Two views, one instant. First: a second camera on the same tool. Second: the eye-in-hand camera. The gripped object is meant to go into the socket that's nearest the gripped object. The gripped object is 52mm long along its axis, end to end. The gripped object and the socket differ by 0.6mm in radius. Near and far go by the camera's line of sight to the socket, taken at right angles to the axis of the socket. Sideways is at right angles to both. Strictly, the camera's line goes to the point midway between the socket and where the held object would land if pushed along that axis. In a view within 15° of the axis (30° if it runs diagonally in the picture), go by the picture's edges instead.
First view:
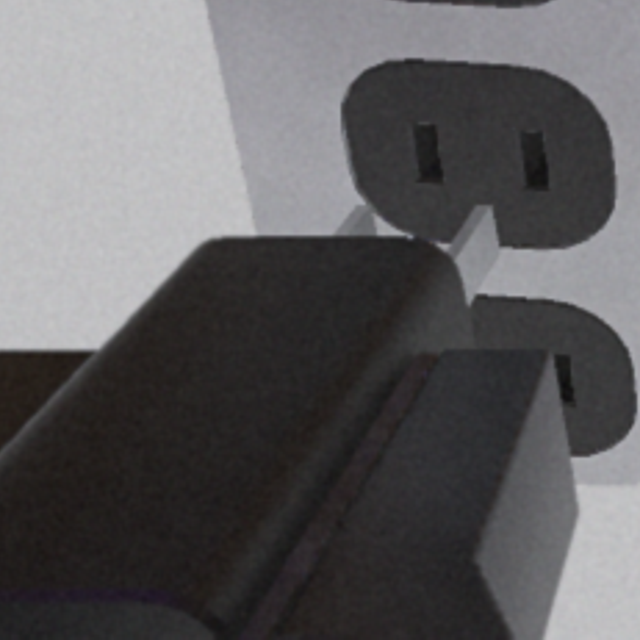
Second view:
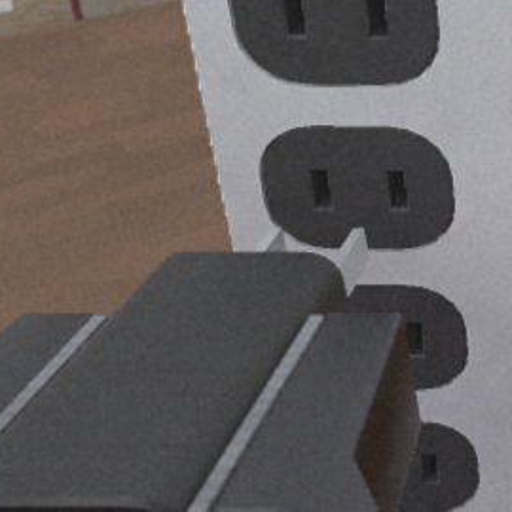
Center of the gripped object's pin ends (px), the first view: [430, 227]
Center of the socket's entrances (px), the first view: [479, 157]
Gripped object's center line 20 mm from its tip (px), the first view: [328, 372]
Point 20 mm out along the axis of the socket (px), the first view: [384, 277]
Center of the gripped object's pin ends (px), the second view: [322, 243]
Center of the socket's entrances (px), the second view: [358, 190]
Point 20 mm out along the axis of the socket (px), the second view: [308, 274]
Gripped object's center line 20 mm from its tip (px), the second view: [253, 343]
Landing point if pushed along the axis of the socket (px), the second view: [353, 192]
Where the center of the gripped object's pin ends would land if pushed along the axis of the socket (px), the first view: [486, 154]
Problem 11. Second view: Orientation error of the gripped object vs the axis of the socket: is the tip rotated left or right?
Right
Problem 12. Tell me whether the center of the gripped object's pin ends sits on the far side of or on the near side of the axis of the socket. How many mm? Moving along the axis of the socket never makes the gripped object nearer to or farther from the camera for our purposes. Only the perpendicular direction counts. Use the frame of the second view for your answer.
0.9 mm to the far side
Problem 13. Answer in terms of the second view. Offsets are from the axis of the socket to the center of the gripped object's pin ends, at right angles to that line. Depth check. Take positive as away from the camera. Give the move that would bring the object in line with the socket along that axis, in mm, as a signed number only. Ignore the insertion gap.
-0.9
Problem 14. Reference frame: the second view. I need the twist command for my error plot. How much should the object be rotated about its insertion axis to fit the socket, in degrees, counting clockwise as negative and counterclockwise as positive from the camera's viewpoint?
-2°
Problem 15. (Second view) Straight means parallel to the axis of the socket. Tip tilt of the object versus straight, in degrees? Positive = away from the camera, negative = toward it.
-2°
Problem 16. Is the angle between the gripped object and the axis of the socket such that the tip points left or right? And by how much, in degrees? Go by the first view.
2° left
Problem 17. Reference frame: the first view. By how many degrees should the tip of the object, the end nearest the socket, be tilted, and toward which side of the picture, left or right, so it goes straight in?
2° to the right
